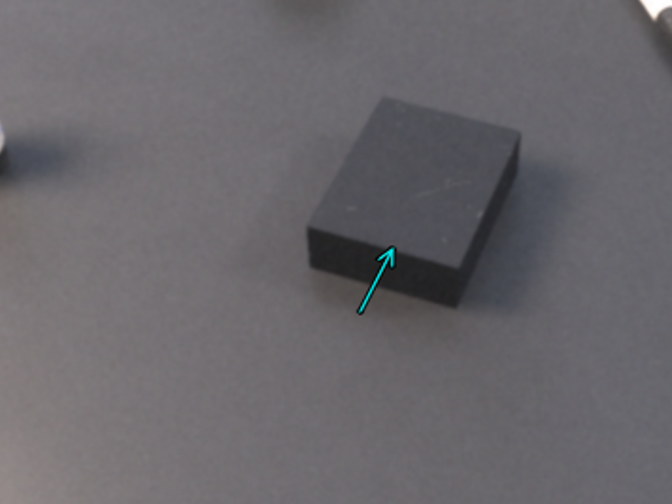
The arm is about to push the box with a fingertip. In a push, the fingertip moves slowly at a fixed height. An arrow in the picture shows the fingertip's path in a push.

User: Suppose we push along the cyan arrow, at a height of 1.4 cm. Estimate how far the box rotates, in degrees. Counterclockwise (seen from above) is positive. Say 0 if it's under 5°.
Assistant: 0
